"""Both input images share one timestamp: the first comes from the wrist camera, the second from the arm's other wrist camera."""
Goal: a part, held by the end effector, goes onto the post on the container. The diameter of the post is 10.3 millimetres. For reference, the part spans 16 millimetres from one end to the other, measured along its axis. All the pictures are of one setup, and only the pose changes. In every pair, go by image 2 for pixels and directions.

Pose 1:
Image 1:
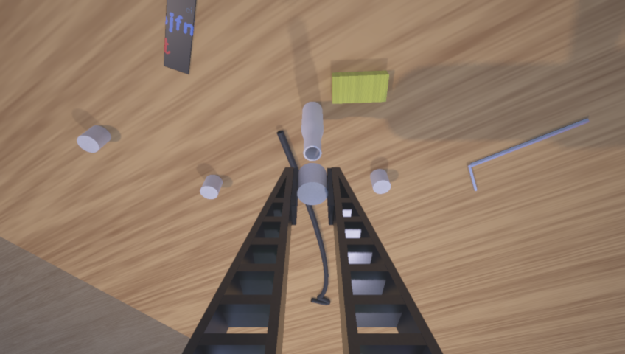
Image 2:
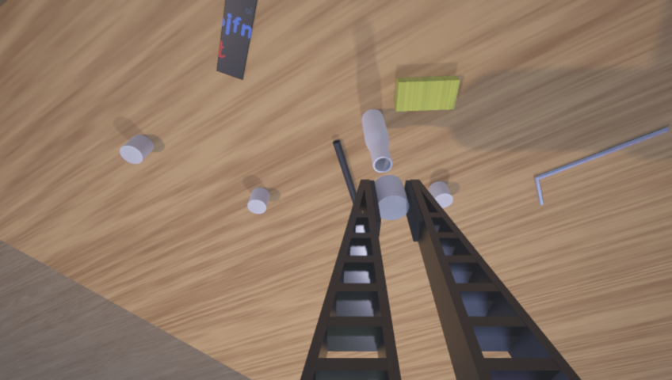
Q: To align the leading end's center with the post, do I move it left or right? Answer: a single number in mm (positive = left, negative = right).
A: 0
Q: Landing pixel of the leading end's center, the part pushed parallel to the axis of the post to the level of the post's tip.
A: [382, 164]
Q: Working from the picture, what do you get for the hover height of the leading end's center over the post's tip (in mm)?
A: 19

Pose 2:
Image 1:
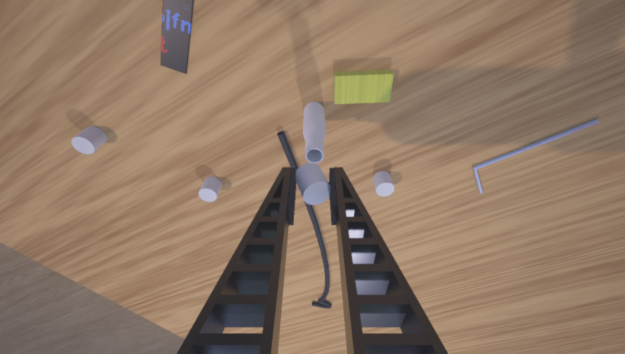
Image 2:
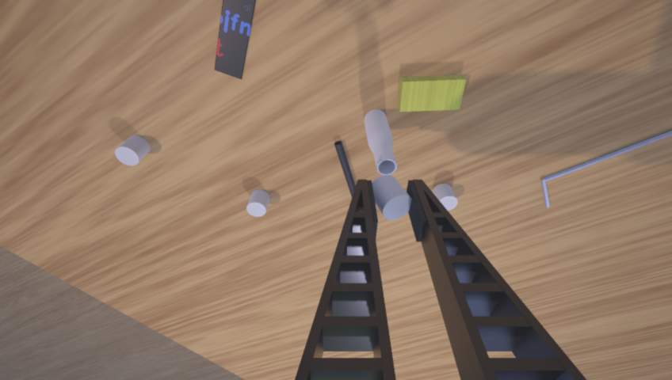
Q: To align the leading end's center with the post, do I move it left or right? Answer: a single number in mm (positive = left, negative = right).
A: -4
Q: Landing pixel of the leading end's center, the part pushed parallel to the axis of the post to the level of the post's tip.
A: [379, 170]
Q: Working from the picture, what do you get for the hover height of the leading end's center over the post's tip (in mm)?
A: 13

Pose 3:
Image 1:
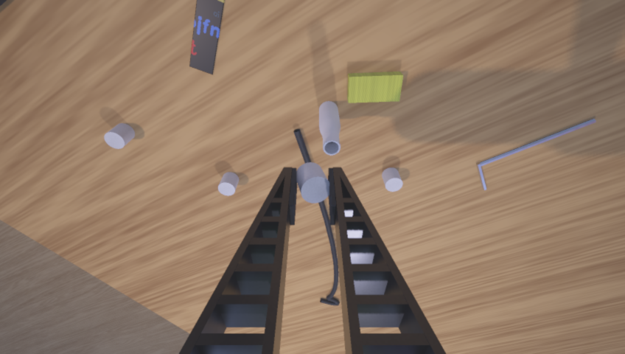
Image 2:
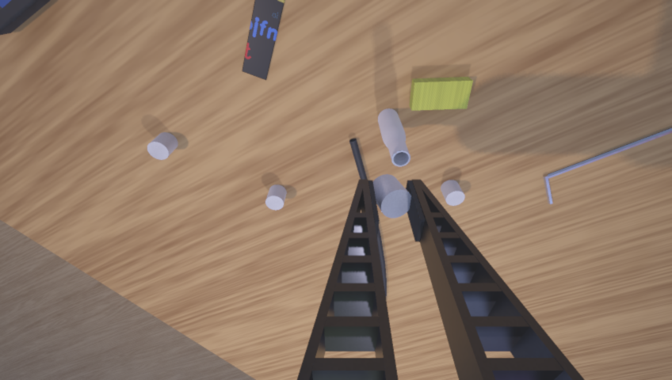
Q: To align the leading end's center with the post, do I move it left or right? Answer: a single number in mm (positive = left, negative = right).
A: -12
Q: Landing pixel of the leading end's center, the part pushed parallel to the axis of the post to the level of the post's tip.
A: [377, 157]
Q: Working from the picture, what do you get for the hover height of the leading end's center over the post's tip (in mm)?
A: 28
